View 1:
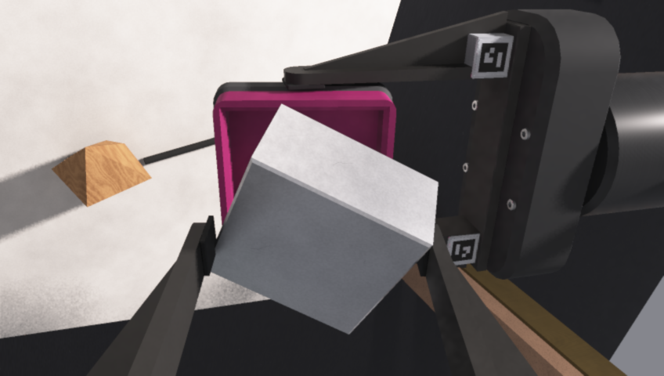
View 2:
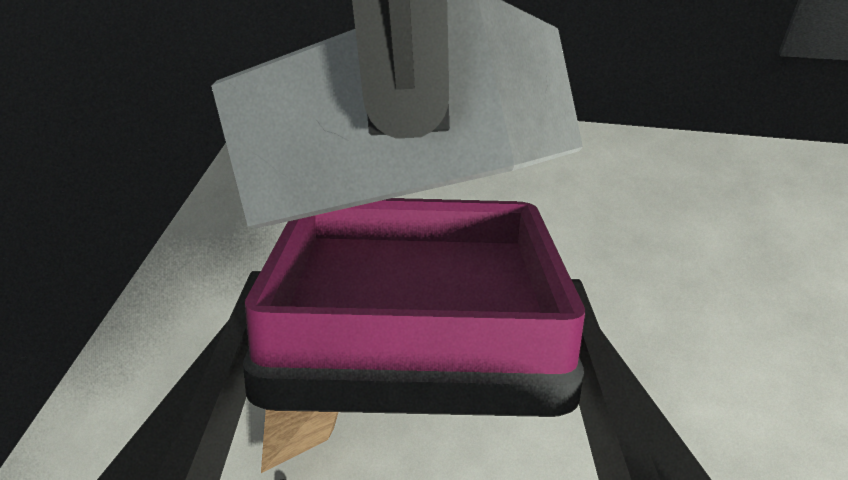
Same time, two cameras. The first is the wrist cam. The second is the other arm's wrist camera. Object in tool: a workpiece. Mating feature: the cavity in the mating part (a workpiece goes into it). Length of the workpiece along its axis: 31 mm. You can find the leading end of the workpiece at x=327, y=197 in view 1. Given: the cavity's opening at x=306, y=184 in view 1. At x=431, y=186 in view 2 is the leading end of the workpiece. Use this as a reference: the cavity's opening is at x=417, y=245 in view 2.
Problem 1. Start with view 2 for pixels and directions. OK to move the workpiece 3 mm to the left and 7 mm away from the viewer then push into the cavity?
Not yet. Swing the workpiece's back end 15° to the right and 18° toward the viewer, pivoting on its leading end. Roll it 24° anticlockwise, as seen from its back end. Then make that move, and slide it straight in.
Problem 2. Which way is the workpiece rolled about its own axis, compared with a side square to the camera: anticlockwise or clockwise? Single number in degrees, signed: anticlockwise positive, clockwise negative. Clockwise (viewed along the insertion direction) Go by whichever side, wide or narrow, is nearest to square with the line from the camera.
-25
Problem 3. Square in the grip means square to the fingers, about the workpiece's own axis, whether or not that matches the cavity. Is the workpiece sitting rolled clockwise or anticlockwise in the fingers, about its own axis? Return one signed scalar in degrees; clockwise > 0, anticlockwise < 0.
22
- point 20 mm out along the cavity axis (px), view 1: x=308, y=207
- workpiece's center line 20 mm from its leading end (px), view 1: x=314, y=235
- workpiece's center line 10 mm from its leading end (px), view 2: x=421, y=143
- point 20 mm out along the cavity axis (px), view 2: x=419, y=168
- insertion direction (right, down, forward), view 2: [-0.03, 0.92, 0.38]
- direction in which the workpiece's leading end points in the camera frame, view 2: [0.23, 0.97, 0.08]
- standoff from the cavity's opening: 18 mm
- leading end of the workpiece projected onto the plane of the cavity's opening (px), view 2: x=428, y=257
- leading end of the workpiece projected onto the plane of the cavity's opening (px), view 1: x=323, y=177
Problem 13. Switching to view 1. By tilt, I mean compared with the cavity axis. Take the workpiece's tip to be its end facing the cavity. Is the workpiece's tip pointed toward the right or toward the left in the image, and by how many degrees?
Toward the right, 19°
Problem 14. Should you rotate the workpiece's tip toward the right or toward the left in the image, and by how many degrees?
Toward the left, 19°
